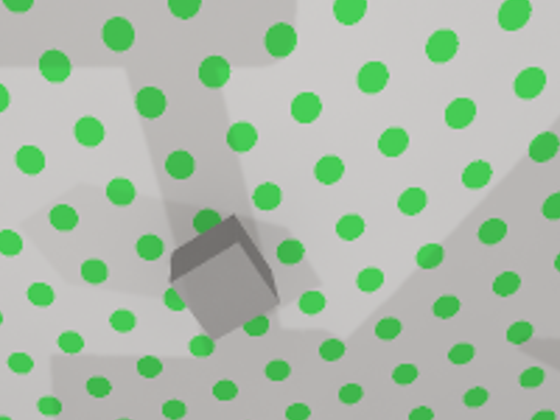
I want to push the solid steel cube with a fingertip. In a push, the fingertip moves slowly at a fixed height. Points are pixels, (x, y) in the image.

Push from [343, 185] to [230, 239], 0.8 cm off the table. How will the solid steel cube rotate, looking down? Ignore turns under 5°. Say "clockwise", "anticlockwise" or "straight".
anticlockwise
